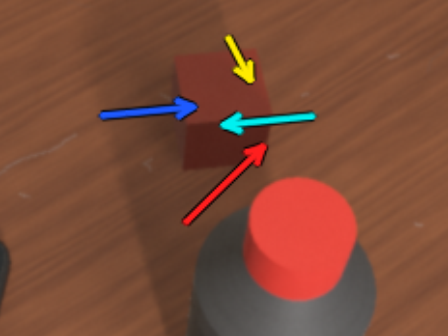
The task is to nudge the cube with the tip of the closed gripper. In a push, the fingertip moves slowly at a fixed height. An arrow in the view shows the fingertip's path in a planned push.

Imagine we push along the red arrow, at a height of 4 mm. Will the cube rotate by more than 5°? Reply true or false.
true
